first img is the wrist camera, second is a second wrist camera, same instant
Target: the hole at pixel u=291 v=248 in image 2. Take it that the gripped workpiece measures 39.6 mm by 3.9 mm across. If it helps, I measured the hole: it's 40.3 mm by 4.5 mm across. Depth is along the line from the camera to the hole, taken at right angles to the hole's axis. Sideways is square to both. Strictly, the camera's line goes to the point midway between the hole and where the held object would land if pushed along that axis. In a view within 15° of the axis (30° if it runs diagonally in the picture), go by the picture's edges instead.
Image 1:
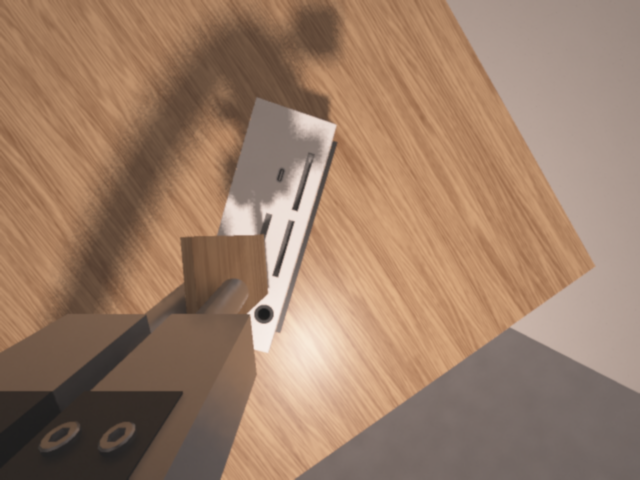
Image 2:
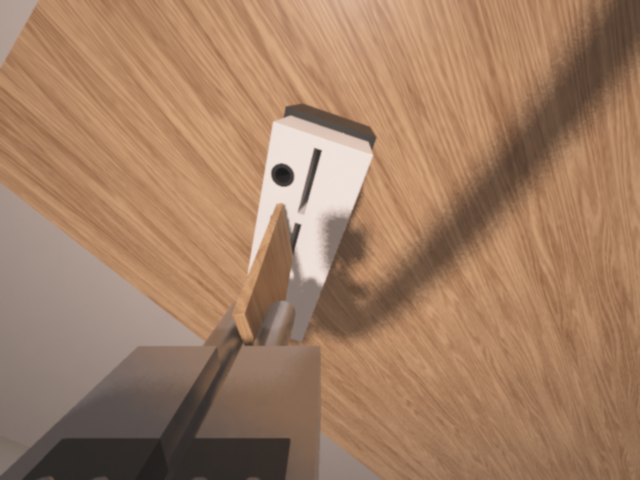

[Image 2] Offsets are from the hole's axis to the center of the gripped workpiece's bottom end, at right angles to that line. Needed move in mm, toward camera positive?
-12.5 mm
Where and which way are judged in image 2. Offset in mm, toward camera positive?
12.5 mm
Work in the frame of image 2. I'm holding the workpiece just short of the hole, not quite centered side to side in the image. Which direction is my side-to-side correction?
Rightward.
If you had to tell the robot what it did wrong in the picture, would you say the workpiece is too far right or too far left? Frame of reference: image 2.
I'd say it's too far left.
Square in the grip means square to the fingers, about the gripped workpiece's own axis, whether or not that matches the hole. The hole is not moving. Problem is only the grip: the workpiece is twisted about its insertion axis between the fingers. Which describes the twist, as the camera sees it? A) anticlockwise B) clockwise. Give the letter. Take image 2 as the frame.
A
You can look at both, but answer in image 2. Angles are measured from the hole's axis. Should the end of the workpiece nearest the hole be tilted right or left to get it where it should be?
right
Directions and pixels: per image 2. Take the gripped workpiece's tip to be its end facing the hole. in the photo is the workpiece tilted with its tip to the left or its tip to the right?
left
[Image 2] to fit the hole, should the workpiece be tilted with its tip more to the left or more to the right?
right
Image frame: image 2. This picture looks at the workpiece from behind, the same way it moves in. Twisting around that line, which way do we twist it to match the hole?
Clockwise.
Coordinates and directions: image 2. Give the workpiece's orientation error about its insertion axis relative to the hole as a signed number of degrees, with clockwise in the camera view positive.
-20.9°
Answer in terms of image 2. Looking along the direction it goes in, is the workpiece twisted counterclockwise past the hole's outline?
Yes.
